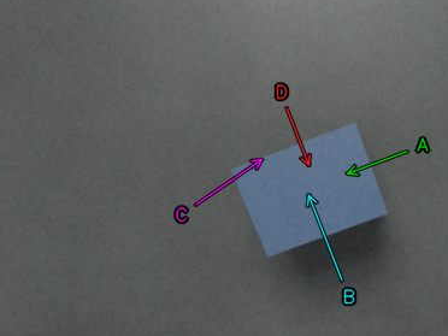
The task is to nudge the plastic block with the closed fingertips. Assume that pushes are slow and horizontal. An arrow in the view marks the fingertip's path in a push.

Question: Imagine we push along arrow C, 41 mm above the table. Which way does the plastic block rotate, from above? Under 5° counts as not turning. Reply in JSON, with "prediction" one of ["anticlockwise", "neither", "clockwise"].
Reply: {"prediction": "clockwise"}
